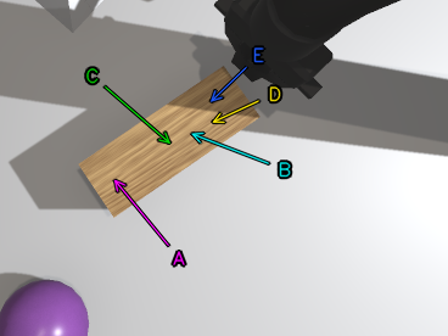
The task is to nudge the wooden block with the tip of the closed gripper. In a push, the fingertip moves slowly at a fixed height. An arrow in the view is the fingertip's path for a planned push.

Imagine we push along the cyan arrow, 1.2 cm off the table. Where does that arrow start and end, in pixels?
From [268, 163] to [192, 134]

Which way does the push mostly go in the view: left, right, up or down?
left

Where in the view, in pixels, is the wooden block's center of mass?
[167, 143]

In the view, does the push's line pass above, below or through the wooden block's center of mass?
Above it

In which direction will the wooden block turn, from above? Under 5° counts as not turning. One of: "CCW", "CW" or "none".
CCW
